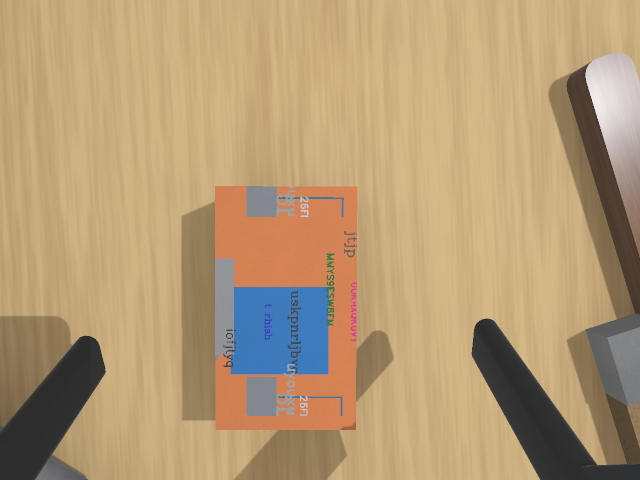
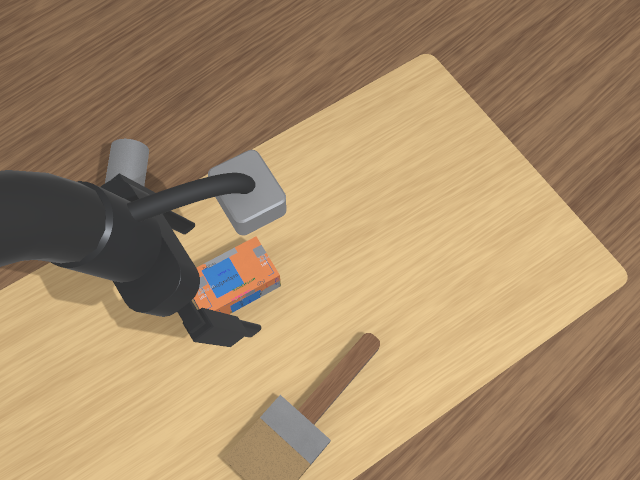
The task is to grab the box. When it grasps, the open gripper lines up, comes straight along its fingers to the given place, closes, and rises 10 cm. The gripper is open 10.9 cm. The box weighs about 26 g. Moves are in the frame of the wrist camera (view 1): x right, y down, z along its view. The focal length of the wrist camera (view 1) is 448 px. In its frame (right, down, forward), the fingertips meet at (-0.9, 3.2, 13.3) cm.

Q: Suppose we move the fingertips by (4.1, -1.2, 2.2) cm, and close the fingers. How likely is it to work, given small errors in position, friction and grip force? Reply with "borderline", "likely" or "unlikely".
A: unlikely
